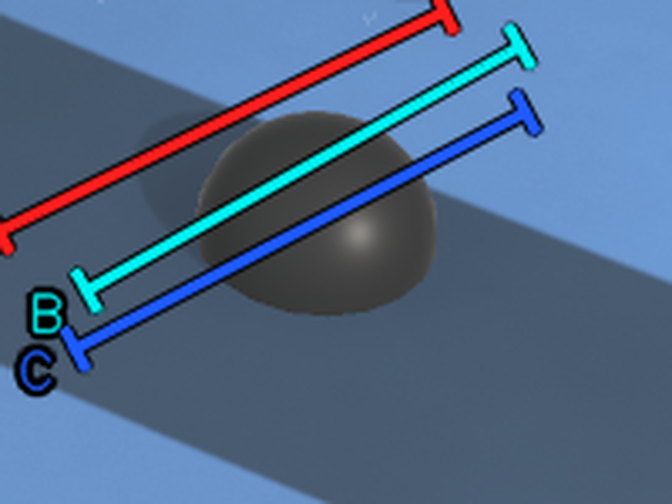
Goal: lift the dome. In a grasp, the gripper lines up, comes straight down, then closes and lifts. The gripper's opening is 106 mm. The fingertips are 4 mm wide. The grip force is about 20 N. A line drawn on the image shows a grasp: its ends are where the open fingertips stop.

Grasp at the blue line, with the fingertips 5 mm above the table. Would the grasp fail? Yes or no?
No
